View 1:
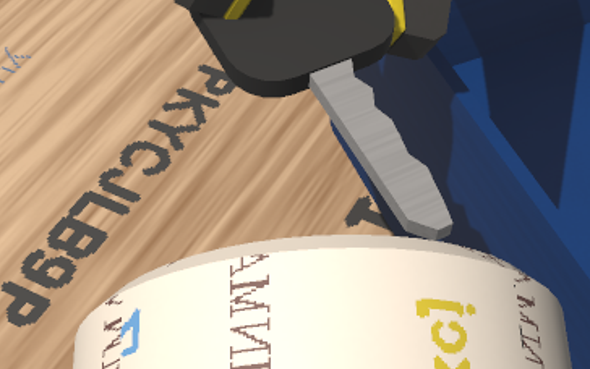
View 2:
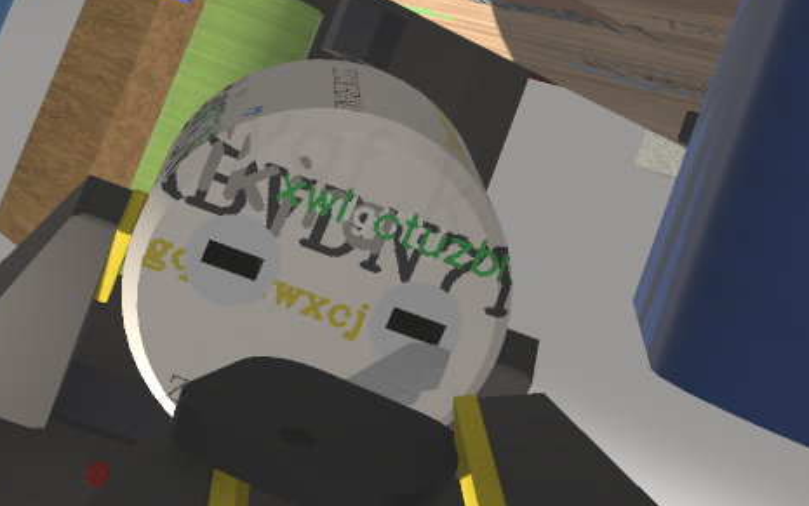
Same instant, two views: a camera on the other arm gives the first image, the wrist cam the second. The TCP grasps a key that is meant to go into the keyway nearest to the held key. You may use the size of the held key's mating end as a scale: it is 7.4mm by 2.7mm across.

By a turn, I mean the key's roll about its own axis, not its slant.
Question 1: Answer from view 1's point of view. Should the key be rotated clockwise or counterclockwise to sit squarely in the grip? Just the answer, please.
Clockwise
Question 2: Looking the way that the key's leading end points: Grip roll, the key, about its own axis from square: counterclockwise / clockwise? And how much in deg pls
22.1 degrees clockwise
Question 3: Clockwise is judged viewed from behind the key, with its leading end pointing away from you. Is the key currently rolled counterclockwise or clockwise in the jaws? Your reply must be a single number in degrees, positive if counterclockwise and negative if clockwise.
-22.1
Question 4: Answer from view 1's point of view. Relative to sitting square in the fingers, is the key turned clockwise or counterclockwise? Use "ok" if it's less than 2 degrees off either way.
Counterclockwise
